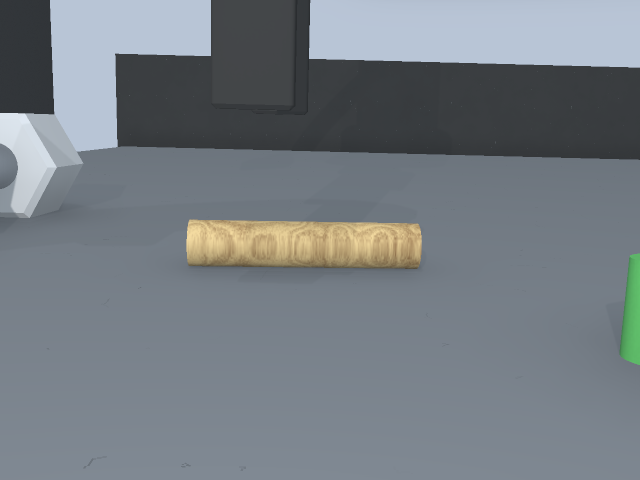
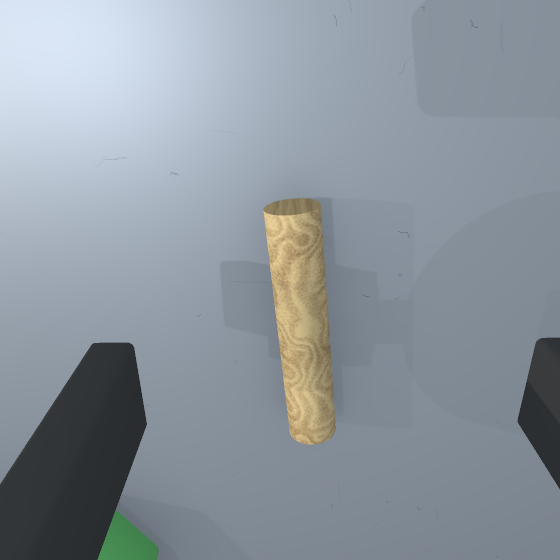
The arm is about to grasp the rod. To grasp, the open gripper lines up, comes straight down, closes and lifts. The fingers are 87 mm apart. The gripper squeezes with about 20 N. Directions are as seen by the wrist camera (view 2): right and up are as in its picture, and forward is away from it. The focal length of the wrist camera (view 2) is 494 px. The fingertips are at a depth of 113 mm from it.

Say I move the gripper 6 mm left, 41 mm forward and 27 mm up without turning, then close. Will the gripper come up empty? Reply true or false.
false
